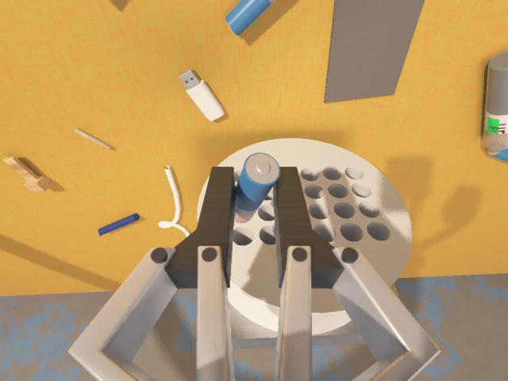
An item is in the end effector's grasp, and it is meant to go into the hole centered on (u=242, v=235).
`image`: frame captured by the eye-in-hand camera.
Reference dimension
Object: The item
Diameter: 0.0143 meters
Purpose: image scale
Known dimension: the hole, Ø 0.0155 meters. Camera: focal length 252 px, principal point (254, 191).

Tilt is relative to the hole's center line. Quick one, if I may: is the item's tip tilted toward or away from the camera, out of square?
Away

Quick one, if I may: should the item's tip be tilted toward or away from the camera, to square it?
Toward

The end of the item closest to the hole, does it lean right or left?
It leans left.

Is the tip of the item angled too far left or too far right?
Too far left

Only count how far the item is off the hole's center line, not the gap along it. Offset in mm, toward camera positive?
6.6 mm

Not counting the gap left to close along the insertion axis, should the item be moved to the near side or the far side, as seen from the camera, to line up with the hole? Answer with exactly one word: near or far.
far
